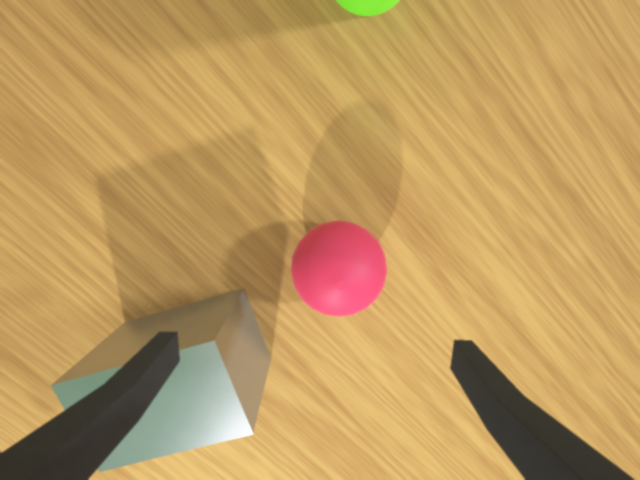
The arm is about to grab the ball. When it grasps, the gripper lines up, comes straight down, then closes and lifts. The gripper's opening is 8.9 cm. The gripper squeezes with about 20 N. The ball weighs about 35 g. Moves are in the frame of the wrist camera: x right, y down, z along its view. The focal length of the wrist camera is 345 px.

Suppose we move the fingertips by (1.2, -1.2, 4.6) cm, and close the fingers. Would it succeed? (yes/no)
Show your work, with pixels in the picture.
Open fingertips: (246, 290) and (440, 295)
Their height above the table: 4.4 cm
Way in: clear.
The fingers overlap it by 0.5 cm from their tips.
They meet a corner or a slope.
That's too steep for friction to hold.
Answer: no
